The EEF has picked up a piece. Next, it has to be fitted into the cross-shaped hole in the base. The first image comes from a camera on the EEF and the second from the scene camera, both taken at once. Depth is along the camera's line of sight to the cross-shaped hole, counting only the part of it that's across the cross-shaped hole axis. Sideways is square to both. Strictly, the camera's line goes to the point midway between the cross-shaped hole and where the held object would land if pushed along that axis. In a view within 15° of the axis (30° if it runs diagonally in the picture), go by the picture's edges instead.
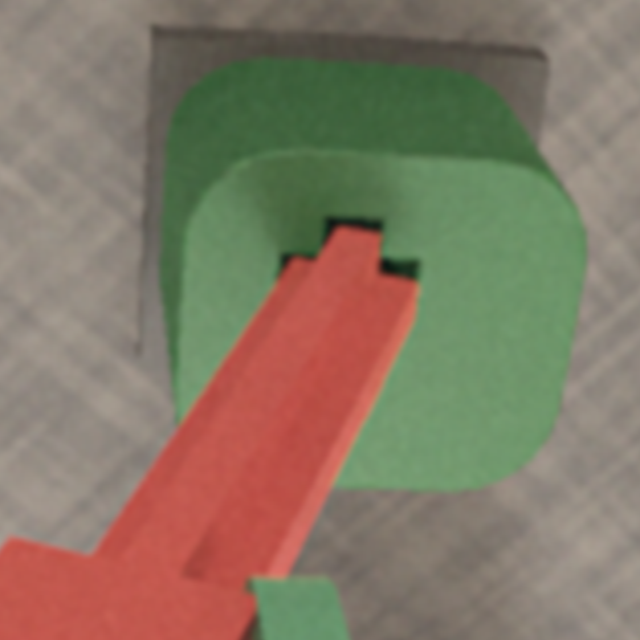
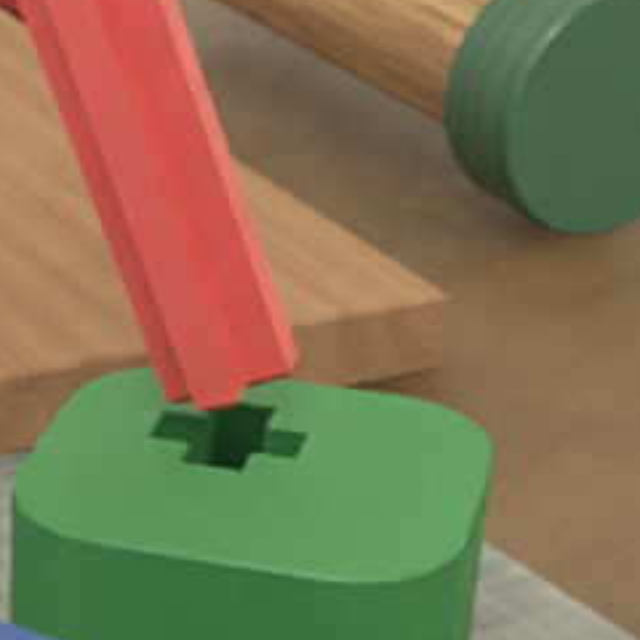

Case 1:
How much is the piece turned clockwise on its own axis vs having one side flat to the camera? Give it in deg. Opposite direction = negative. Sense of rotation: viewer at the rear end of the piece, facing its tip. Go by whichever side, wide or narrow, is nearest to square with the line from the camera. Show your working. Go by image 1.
Across its tip, its midline runs from [302, 275] to [409, 296]
Square to the camera, that would run from [308, 257] to [403, 314]
So it's rolled about 22° anticlockwise
So: -22

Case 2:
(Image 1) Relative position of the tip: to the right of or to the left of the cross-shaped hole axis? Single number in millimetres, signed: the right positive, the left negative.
0.6
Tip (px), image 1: [355, 285]
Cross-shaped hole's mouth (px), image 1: [347, 283]
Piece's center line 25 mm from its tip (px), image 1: [281, 413]
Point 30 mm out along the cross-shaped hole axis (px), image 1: [402, 449]
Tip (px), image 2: [235, 385]
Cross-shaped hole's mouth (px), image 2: [228, 433]
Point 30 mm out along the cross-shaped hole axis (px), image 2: [249, 103]
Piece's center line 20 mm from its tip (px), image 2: [160, 176]
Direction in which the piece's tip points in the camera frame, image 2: [0.36, 0.84, 0.40]
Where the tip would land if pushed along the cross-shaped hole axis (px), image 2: [232, 425]
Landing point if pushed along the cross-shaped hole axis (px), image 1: [349, 267]

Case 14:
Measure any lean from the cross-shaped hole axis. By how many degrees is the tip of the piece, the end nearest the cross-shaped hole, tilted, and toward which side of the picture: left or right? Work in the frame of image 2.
22° to the right

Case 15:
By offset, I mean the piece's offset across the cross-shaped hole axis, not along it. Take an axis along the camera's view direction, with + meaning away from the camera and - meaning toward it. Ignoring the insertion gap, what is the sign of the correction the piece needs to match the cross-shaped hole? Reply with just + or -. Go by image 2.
-
